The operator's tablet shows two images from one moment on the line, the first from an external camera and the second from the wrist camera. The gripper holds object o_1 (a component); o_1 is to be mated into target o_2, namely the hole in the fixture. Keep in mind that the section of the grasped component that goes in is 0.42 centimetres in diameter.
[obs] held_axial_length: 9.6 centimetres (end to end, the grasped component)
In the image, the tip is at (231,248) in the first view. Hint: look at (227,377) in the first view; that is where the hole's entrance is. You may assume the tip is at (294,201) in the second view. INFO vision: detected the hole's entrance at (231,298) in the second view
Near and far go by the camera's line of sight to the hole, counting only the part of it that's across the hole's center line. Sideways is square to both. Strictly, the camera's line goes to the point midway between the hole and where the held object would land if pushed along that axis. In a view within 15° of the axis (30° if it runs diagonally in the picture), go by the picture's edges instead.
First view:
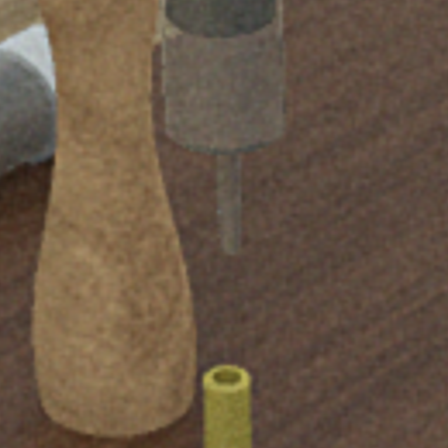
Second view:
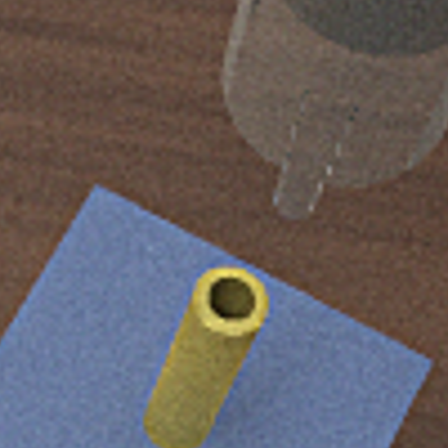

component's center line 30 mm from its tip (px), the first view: (223,65)
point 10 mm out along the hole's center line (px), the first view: (225,320)
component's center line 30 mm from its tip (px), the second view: (360,19)
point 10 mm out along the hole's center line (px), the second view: (251,255)
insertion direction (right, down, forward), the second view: [0.00, 0.44, 0.90]
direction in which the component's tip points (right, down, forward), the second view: [0.04, 0.44, 0.90]
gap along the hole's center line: 21.7 mm
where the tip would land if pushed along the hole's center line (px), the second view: (247,302)
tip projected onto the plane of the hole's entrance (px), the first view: (233,373)

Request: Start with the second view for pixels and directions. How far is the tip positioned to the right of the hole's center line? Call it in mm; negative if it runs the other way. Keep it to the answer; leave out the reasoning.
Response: +1.4

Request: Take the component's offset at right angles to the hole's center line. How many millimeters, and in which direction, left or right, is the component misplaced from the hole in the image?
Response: 1.4 mm, right

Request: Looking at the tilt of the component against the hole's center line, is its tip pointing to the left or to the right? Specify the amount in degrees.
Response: right, 2 degrees
